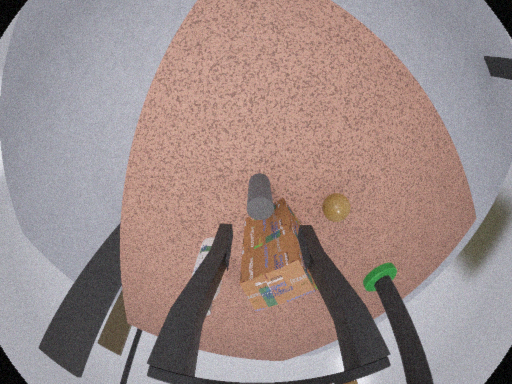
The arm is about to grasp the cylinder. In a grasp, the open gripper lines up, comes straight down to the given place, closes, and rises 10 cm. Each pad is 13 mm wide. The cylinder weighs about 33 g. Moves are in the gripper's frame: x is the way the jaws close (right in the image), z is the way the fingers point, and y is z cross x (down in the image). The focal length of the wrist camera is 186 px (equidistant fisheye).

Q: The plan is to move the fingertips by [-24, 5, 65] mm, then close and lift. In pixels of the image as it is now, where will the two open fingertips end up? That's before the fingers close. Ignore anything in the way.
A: [218, 195] and [265, 196]

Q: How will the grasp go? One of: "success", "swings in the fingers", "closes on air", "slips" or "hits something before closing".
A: hits something before closing

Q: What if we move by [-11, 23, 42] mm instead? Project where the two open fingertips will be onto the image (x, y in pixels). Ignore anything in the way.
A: [227, 221] and [277, 222]

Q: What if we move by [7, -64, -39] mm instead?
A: [233, 172] and [347, 176]

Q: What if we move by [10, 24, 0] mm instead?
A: [245, 252] and [305, 251]

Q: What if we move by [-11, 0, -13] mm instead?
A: [216, 240] and [286, 242]

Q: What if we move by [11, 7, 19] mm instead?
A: [248, 223] and [305, 223]

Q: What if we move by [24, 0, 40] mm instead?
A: [262, 204] and [314, 205]

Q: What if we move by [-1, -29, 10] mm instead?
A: [231, 191] and [300, 192]

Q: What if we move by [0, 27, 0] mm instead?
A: [234, 253] and [293, 254]
